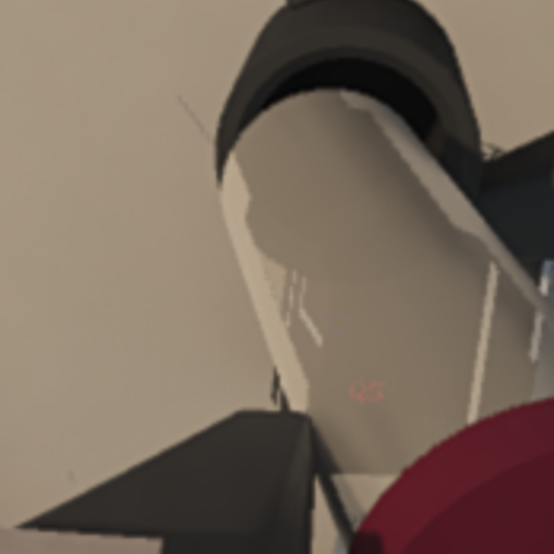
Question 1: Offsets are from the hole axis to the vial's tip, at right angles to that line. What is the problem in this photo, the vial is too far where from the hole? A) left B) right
A
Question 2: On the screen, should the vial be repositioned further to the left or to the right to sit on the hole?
It should be repositioned further to the right.
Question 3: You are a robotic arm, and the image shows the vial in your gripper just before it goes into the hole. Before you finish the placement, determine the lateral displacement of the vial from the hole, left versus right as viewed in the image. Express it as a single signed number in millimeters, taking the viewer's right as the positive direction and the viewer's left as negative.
-2.7 mm
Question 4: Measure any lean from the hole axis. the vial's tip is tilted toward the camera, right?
yes
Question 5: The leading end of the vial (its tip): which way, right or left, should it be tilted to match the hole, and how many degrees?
Right, 13.3°
